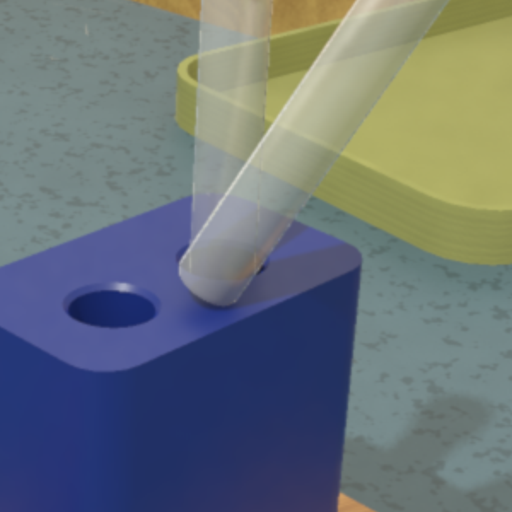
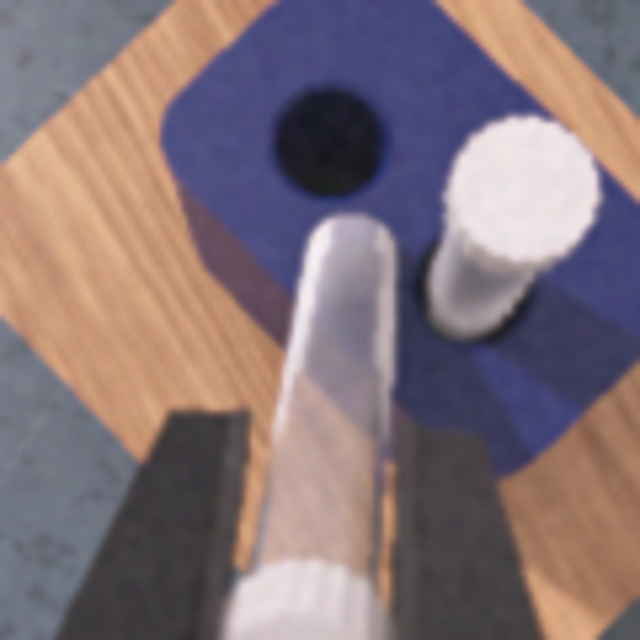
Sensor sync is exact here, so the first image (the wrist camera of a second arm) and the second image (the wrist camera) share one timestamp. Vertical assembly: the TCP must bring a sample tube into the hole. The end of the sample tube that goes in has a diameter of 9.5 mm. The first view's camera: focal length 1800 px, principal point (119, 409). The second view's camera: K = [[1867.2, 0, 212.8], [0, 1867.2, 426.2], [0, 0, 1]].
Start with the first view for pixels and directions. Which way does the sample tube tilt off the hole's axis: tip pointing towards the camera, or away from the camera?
away
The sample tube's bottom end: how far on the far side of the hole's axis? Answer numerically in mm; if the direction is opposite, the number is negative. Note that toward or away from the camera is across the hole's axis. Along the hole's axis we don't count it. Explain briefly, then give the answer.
The first view: tip at (205, 285), hole at (112, 304)
The second view: tip at (352, 254), hole at (331, 141)
Let g be the gap along the axis, d the offset away from the first view's camera, and s the offset to the right in the first view
s ≈ 12.8 mm
In the first view it looks 3.0 mm out along the axis: 0.89 g + 0.46 d - 0.01 s = 3.0
In the second view it looks 2.8 mm across the axis (right is positive): 1.0 d + 0.02 s = 2.8
Solving: g = 2.2 mm, d = 2.5 mm
So: 2.5
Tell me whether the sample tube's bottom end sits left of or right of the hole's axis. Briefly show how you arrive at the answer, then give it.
Tip at (205, 285), hole at (112, 304)
Gap along the axis ≈ 2.2 mm
Pushed straight in, it lands at (204, 299)
Its miss has a component of 92.5 px right
Scale that way ≈ 7.24 px/mm
Offset = 92.5 / 7.24 = 12.8 mm
So: right
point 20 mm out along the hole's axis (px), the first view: (114, 170)
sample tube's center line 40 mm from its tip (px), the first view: (368, 49)
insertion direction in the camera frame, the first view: [-0.02, 0.86, 0.51]
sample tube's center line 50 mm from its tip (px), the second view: (329, 447)
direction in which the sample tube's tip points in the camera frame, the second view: [0.11, -0.40, 0.91]
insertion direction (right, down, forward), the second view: [0.05, 0.09, 0.99]
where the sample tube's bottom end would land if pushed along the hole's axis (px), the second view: (351, 258)
